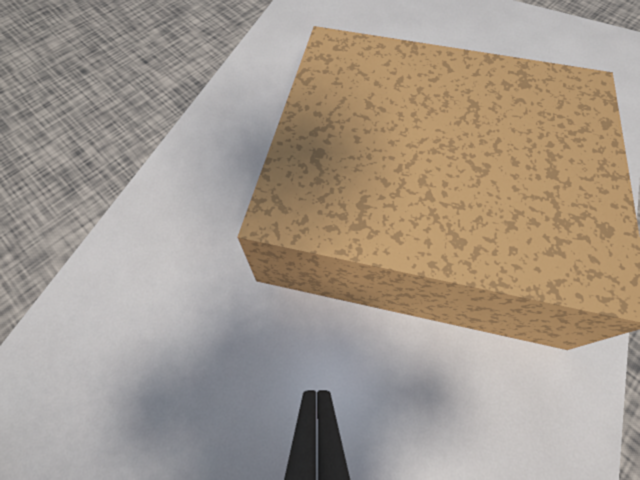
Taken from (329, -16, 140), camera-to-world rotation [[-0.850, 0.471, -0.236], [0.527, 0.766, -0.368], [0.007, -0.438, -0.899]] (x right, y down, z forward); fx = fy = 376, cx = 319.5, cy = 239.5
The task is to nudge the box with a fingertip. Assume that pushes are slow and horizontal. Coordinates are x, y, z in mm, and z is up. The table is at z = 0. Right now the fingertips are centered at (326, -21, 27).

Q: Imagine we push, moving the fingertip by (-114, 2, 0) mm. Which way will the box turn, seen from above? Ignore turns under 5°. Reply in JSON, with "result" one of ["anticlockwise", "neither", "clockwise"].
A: {"result": "anticlockwise"}
